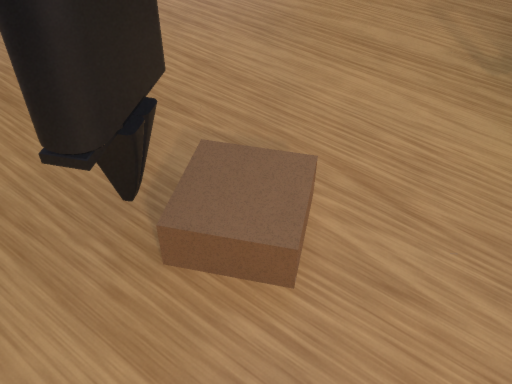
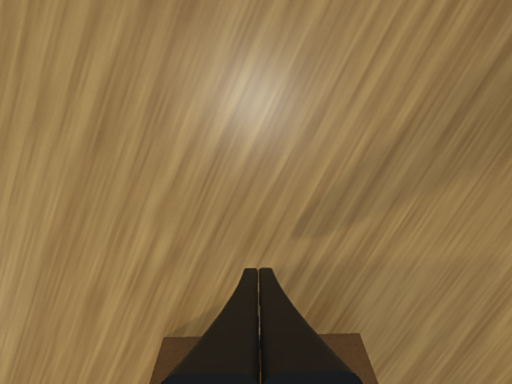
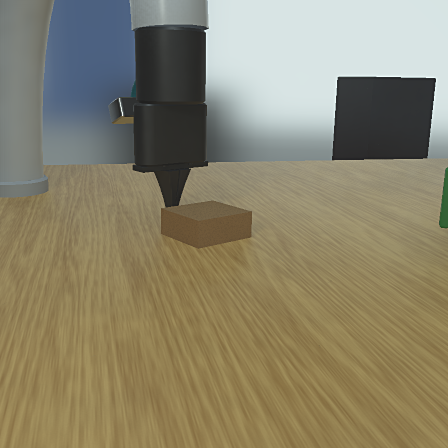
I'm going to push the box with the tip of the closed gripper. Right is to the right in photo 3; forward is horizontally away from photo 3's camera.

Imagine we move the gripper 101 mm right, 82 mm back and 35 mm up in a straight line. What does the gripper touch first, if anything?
The box
